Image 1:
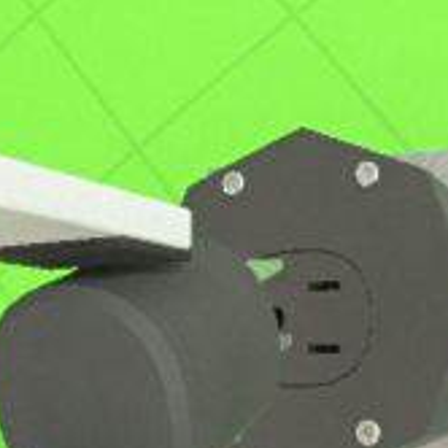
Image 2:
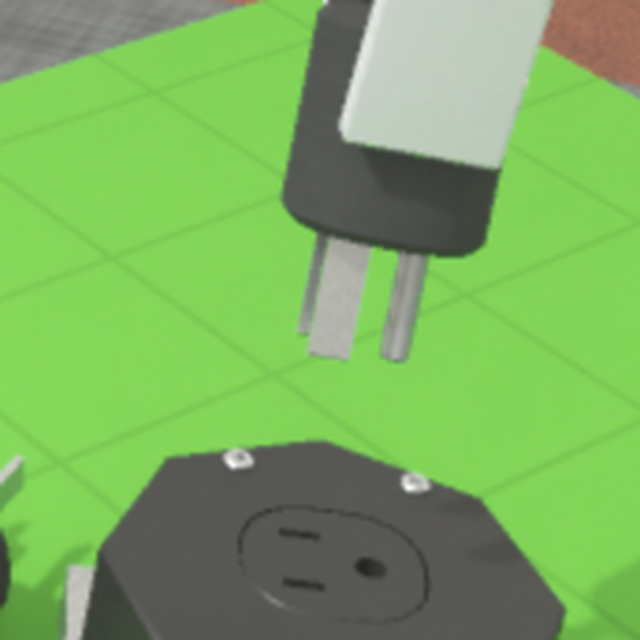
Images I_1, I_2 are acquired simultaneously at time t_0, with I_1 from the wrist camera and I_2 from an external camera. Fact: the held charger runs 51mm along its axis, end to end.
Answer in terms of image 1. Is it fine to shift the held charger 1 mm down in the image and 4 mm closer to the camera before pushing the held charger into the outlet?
No. That move goes the wrong way. Swing the held charger's tail end 20 degrees up in the image, pivoting on its leading end. Shift the held charger 1 mm down in the image and 4 mm farther from the camera. Then guide it straight in.
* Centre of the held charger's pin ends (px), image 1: (242, 302)
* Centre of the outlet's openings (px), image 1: (300, 318)
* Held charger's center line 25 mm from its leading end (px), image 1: (171, 347)
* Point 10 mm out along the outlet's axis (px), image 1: (281, 314)
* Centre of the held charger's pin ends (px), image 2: (354, 352)
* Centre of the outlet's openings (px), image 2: (333, 563)
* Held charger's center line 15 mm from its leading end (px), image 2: (374, 255)
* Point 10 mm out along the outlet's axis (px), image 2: (346, 512)
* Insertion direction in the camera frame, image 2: [-0.16, 0.86, 0.49]
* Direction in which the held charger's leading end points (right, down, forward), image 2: [-0.19, 0.97, 0.16]
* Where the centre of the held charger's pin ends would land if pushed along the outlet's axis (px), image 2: (305, 559)
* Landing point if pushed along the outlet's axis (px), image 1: (321, 317)
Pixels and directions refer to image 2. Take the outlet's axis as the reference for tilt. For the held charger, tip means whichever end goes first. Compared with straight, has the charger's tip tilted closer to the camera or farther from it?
Closer to the camera.
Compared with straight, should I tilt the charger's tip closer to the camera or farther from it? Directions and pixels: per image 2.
Farther from the camera.
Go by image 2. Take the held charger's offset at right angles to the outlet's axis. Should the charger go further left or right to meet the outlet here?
right
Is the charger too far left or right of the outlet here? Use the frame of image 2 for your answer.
left
